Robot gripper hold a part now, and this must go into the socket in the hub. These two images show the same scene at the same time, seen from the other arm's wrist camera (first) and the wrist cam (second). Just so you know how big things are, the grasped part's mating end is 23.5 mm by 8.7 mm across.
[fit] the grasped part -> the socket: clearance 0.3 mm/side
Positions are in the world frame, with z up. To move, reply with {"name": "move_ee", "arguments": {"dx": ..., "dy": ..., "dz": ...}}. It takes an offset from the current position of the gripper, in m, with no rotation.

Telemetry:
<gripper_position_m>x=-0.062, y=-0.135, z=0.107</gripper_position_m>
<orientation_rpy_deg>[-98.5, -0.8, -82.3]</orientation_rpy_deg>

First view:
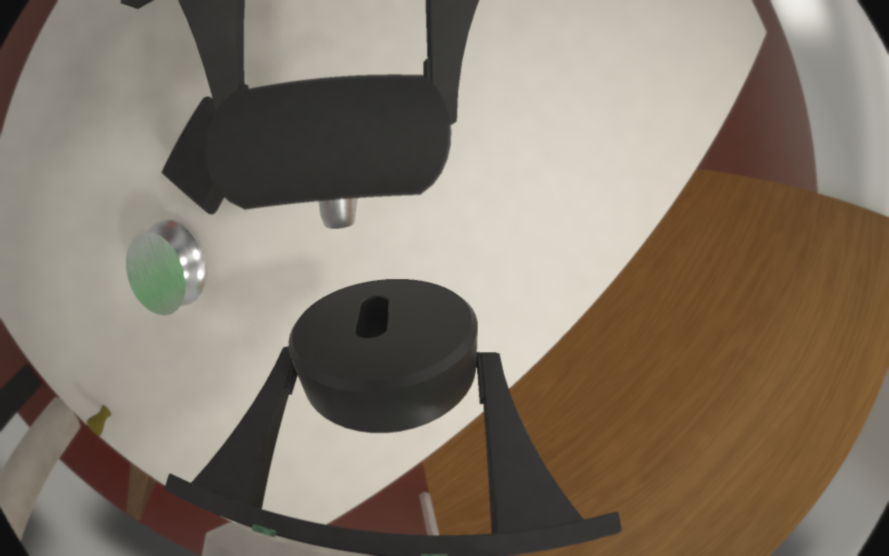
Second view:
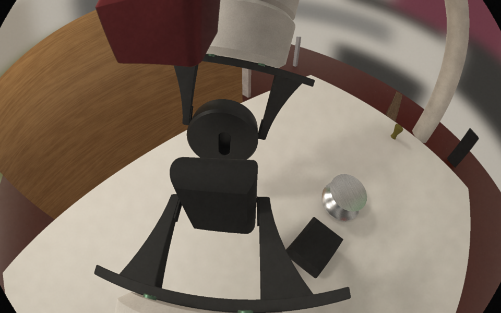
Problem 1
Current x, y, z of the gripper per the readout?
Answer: x=-0.062, y=-0.135, z=0.107
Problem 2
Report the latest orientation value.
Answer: [-98.5, -0.8, -82.3]
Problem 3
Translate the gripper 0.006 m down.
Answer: {"name": "move_ee", "arguments": {"dx": 0.000, "dy": 0.000, "dz": -0.006}}
